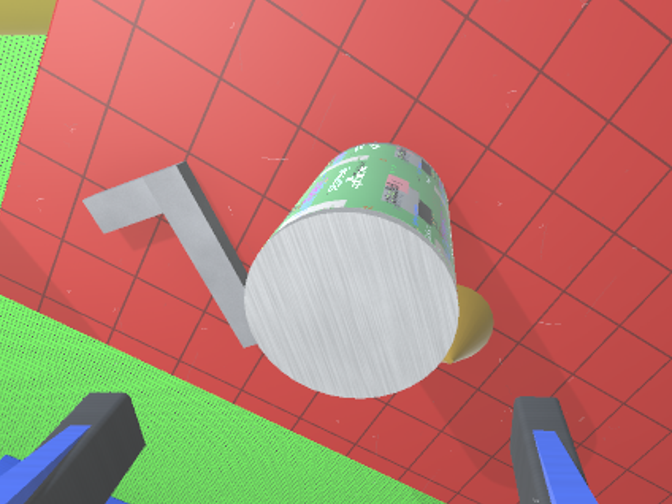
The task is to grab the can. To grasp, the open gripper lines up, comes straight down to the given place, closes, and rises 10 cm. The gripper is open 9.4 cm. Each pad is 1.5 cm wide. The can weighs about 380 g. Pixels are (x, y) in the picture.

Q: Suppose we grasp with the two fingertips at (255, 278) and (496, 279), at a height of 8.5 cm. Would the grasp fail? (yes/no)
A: no
